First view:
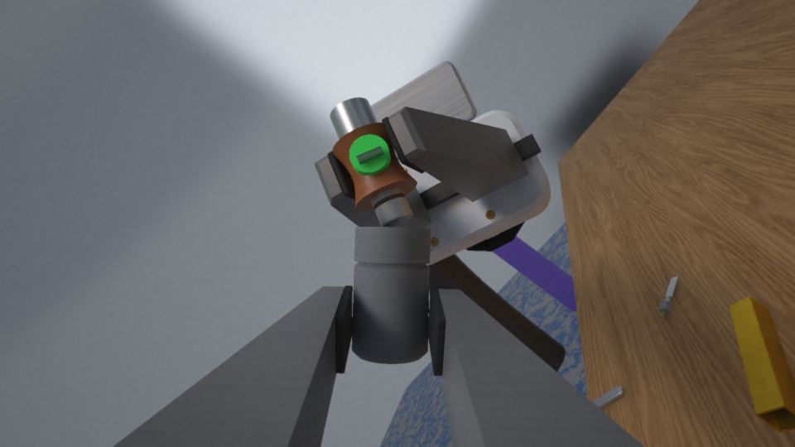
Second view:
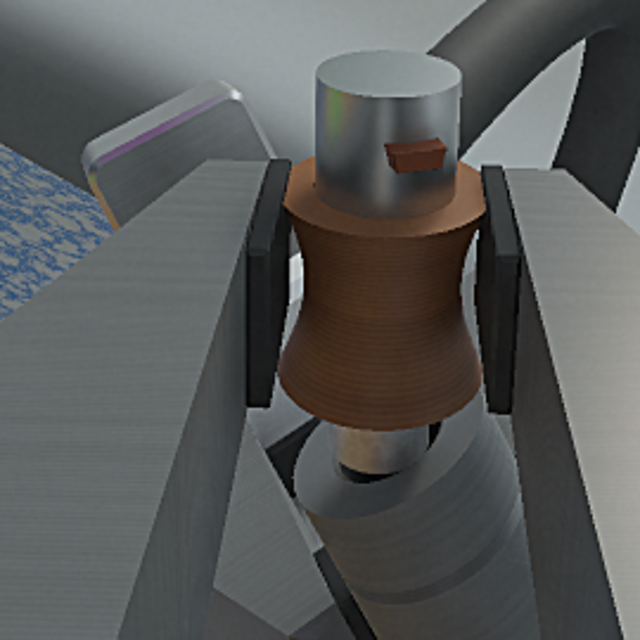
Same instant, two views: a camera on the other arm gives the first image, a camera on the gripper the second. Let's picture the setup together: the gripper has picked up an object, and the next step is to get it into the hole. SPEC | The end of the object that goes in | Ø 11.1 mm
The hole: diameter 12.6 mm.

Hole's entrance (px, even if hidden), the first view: (392, 228)
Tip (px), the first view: (397, 221)
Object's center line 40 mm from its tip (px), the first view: (352, 117)
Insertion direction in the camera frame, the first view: [-0.03, 1.00, -0.05]
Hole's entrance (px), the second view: (387, 436)
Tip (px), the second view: (378, 442)
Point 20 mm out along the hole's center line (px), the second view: (311, 293)
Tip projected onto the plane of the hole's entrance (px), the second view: (387, 459)
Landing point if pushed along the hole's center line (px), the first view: (397, 229)
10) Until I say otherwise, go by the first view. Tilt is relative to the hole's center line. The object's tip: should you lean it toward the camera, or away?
away
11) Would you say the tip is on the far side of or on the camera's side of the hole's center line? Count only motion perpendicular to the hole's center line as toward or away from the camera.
Far side
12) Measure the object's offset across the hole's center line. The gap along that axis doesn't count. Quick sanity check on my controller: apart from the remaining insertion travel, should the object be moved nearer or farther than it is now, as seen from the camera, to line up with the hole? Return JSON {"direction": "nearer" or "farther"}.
{"direction": "nearer"}
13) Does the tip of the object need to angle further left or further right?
Further left
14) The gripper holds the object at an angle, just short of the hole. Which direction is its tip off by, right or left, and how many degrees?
Right, 24 degrees
